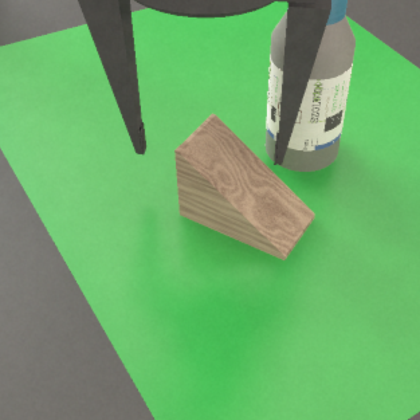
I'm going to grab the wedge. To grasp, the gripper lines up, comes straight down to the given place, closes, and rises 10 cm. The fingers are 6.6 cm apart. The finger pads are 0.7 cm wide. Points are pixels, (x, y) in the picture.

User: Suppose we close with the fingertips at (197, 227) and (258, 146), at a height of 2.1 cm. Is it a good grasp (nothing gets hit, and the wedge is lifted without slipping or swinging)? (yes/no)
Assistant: yes
